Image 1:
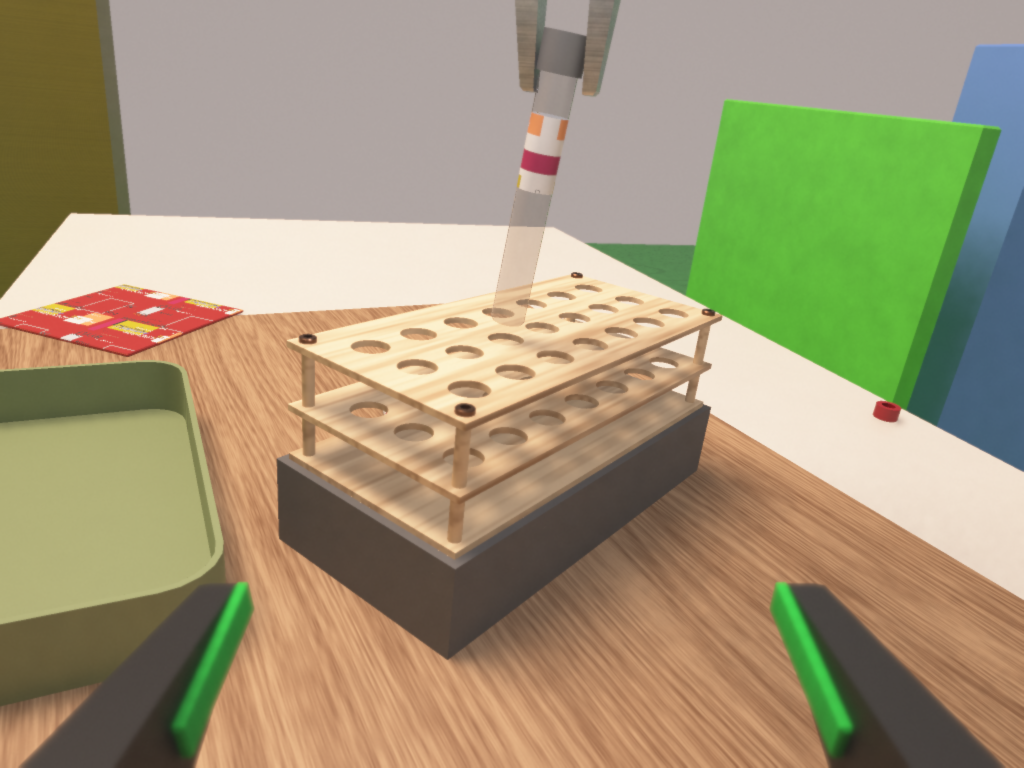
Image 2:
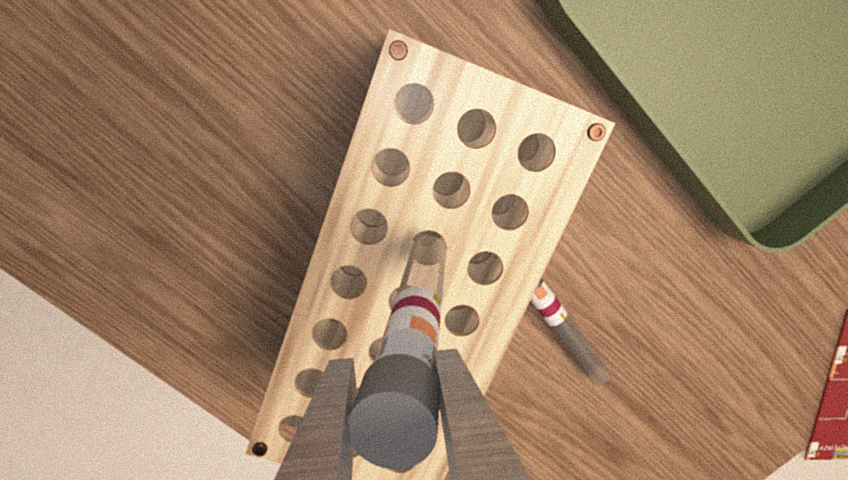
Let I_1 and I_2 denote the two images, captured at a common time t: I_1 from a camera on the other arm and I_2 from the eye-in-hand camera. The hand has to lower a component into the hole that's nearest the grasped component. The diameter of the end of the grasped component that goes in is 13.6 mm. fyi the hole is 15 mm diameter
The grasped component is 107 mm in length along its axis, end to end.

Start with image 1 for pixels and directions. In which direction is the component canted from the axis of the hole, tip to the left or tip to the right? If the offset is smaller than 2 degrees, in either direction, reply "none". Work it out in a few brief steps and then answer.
Tip at [507, 320]
50 mm back along its center line: [532, 197]
If it were straight, that would be at [520, 194]
The difference has a component of 13.0 px to the right
At about 2.65 px/mm, that's 13.0 / 2.65 = 4.9 mm
Its rear end leans asin(4.9 / 50) = 6° that way, so its tip points to the left
So: left

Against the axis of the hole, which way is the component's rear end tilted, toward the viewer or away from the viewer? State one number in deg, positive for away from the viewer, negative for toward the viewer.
-2

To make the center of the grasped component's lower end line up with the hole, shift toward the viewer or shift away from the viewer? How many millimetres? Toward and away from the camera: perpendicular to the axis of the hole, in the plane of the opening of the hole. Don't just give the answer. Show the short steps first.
Image 1: tip at [507, 320], hole at [505, 339]
Image 2: tip at [428, 252], hole at [428, 248]
Let g be the gap along the axis, d the offset away from image 1's camera, and s the offset to the right in image 1
s ≈ -0.2 mm
In image 1 it looks 7.5 mm out along the axis: 0.94 g + 0.33 d = 7.5
In image 2 it looks 1.6 mm out along the axis: 0.31 g + 0.94 d + 0.14 s = 1.6
Solving: g = 8.3 mm, d = -1.0 mm
So: away, 1.0 mm
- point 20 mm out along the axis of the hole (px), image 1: [510, 291]
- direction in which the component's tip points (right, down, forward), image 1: [-0.20, 0.89, 0.42]
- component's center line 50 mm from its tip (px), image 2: [418, 304]
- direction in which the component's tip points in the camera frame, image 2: [0.07, -0.28, 0.96]
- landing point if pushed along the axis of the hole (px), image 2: [427, 245]
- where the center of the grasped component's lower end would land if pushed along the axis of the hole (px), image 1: [505, 339]
